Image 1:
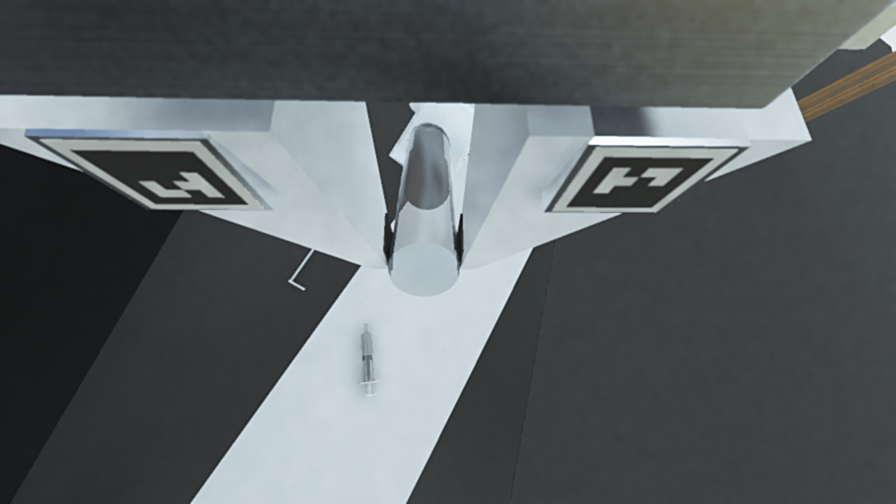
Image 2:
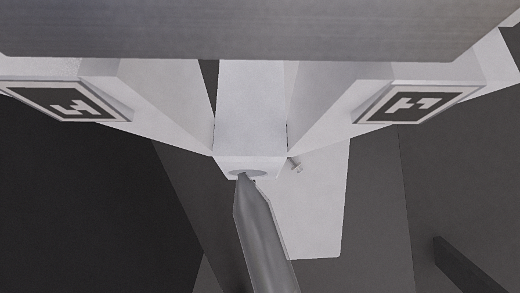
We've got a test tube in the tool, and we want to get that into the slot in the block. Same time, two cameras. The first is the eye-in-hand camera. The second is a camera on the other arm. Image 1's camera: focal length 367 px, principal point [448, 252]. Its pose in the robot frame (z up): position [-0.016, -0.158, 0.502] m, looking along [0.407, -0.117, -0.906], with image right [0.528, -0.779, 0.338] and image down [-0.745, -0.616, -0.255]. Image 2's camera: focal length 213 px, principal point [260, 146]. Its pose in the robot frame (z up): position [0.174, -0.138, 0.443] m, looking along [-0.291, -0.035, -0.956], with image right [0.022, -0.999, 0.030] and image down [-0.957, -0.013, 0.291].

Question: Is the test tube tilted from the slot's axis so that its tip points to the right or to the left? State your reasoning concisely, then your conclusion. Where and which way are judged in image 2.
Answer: Tip at [241, 173]
50 mm back along its center line: [267, 257]
If it were straight, that would be at [238, 263]
The difference has a component of 28.3 px to the right
At about 1.8 px/mm, that's 28.3 / 1.8 = 15.7 mm
Its back end leans asin(15.7 / 50) = 18° that way, so its tip points to the left
So: Left

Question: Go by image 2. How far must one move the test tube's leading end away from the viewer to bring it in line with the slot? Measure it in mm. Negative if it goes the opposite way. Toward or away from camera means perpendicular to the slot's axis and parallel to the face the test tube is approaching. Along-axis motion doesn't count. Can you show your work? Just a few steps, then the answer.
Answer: Image 2: tip at [241, 173], slot at [247, 174]
Image 1: tip at [428, 134], slot at [428, 145]
Let g be the gap along the axis, d the offset away from image 2's camera, and s the offset to the right in image 2
s ≈ -4.0 mm
In image 2 it looks -0.2 mm out along the axis: 0.98 g + 0.21 d = -0.2
In image 1 it looks -3.9 mm out along the axis: 0.33 g + 0.91 d - 0.25 s = -3.9
Solving: g = 1.0 mm, d = -5.8 mm
So: 5.8
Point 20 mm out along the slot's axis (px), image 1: [418, 152]
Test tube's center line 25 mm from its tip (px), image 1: [428, 151]
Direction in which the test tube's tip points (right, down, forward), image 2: [-0.31, -0.90, 0.30]
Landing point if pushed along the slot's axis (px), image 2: [241, 172]
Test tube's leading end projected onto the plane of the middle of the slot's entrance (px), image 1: [429, 133]
